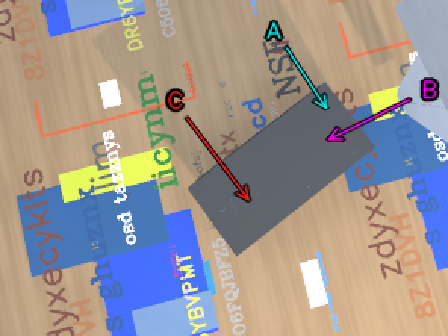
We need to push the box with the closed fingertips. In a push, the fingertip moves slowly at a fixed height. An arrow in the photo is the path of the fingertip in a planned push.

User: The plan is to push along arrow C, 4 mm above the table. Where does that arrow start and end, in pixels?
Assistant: From (187, 118) to (248, 199)

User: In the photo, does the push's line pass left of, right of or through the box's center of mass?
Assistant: Left of it

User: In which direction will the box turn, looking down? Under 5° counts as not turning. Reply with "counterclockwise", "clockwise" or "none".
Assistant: counterclockwise
